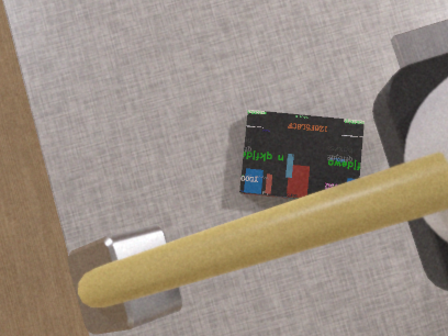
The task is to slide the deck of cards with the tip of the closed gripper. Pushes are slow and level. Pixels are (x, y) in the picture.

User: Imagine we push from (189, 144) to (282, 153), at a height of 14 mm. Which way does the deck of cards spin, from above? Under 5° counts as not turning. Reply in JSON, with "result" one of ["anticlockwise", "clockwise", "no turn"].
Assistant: {"result": "no turn"}

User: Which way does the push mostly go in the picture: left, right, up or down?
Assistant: right
